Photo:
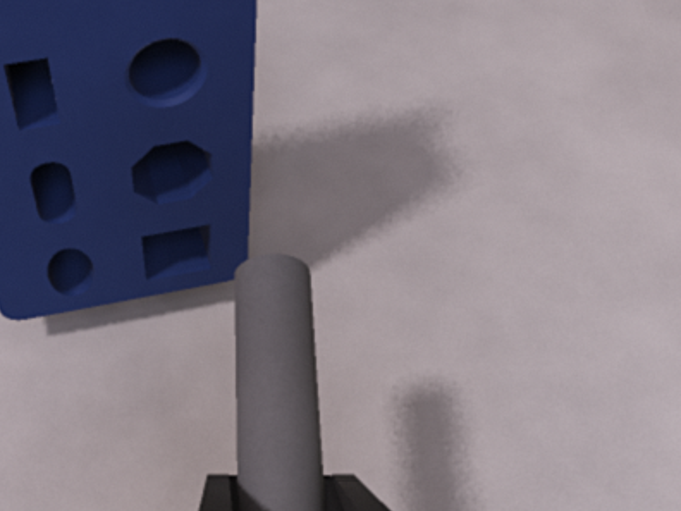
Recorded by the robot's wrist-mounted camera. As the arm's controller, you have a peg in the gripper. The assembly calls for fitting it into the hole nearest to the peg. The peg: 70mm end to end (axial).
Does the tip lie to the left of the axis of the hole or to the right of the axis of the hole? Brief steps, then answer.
Tip at x=272, y=276, hole at x=166, y=73
Gap along the axis ≈ 58.6 mm
Pushed straight in, it lands at x=200, y=66
Its miss has a component of 34.6 px to the right
Scale that way ≈ 4.7 px/mm
Offset = 34.6 / 4.7 = 7.4 mm
Final answer: Right
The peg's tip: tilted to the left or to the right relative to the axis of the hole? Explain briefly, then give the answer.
Tip at x=272, y=276
30 mm back along its center line: x=278, y=428
If it were straight, that would be at x=321, y=417
The difference has a component of 44.0 px to the left
At about 6.17 px/mm, that's 44.0 / 6.17 = 7.1 mm
Its back end leans asin(7.1 / 30) = 14° that way, so its tip points to the right
Final answer: Right
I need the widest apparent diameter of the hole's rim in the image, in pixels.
74
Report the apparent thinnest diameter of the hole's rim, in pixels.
59
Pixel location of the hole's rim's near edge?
x=156, y=45
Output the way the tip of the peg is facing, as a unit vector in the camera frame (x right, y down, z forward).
[0.00, -0.87, 0.50]
